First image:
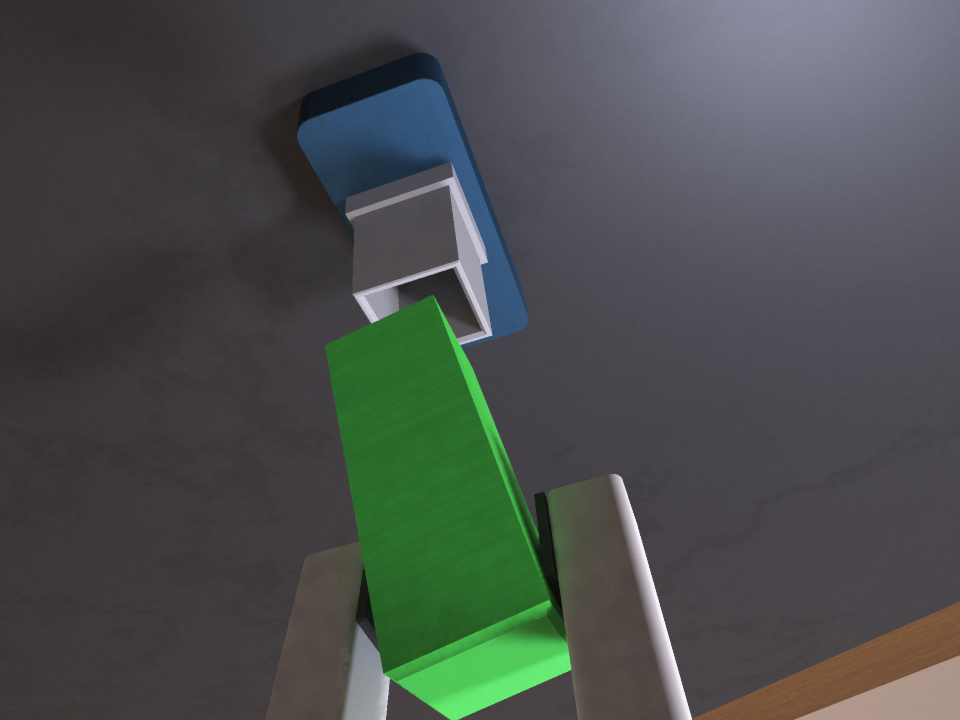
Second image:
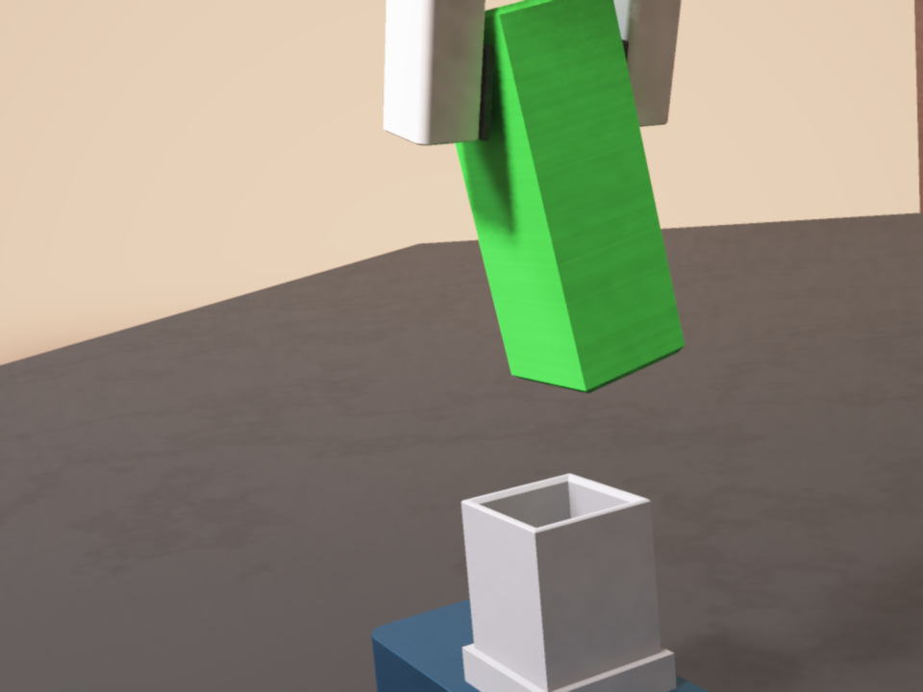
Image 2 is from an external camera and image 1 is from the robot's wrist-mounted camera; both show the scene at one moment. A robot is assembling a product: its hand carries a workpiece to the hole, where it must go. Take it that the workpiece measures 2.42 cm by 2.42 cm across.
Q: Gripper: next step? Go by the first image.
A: Swing the workpiece's tail end 10° left and 4° to the far side, pivoting on its leading end. Shift the workpiece 6.1 mm right and 19.1 mm to the far side. Then push it straight in.

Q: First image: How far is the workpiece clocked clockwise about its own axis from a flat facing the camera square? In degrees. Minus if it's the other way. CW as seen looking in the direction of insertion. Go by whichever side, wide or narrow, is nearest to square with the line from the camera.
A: -12
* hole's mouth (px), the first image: (425, 316)
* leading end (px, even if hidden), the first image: (401, 353)
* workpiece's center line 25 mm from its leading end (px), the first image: (427, 440)
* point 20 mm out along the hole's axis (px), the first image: (429, 372)
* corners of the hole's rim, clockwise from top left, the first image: (364, 298), (453, 270), (482, 333), (400, 357)
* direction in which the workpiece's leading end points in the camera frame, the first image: [-0.27, -0.66, 0.70]
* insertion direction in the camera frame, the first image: [-0.10, -0.73, 0.67]
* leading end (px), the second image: (597, 366)
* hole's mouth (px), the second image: (553, 499)
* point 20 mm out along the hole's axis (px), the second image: (546, 408)
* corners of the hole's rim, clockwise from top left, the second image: (475, 500), (567, 476), (635, 499), (537, 525)
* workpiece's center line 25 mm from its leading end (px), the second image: (569, 242)
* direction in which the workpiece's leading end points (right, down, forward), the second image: [0.24, 0.94, 0.25]
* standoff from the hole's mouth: 31.3 mm
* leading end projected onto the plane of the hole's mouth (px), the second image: (608, 521)
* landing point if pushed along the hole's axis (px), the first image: (398, 261)

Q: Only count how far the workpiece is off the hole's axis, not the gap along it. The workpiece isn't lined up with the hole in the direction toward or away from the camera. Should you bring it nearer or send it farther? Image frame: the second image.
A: Farther

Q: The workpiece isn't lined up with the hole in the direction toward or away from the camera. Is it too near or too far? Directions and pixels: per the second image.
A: Too near

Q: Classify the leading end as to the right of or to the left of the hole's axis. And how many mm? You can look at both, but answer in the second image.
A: 10.9 mm right

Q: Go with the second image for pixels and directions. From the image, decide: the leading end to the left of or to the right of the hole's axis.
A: right
